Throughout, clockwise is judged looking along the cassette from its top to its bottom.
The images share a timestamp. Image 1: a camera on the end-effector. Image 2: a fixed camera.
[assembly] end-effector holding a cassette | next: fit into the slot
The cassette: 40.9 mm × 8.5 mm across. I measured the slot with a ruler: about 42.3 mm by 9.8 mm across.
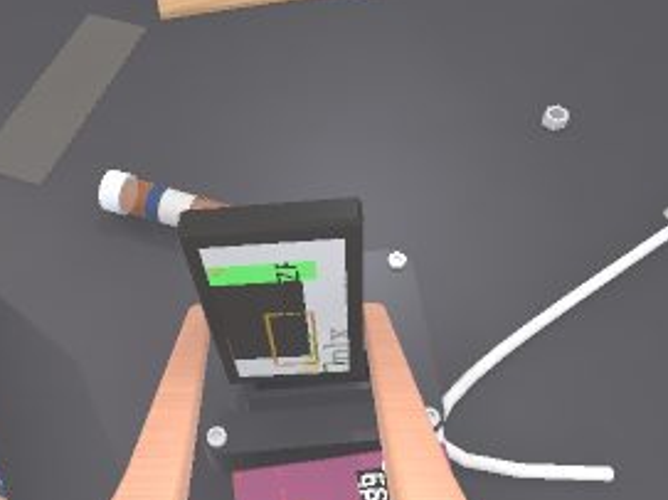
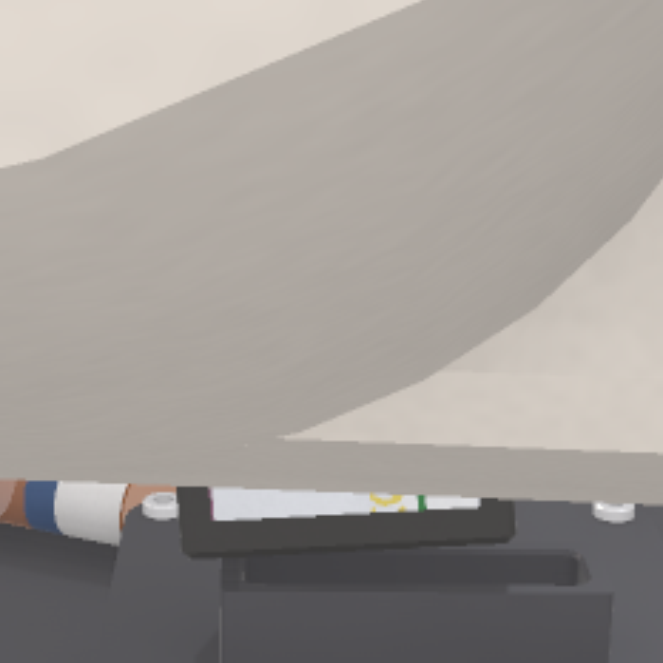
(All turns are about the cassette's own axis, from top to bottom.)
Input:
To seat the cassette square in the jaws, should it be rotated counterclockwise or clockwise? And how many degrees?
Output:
counterclockwise, 0.4°
